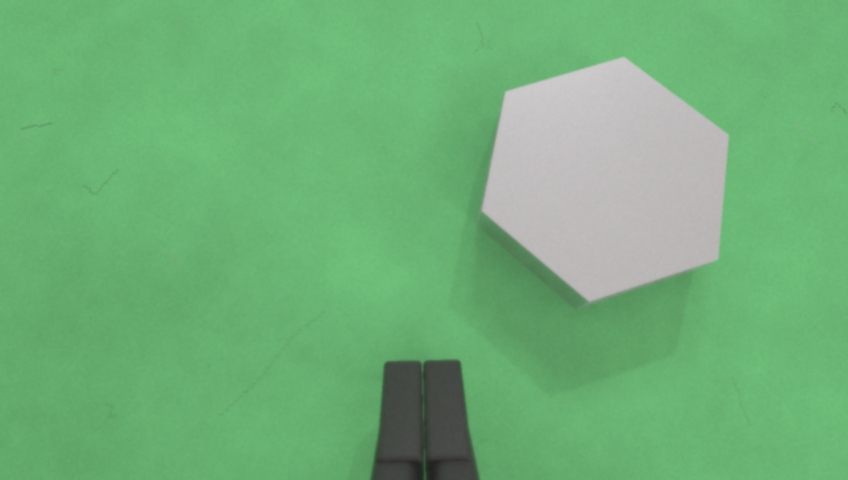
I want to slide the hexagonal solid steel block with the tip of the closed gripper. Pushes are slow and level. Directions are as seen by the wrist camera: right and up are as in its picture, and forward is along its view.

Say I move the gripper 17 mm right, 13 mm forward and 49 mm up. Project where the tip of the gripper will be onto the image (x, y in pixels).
(486, 180)

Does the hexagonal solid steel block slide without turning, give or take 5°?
No

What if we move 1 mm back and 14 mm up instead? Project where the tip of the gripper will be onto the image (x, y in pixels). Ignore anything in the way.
(422, 321)

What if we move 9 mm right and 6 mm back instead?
(460, 384)
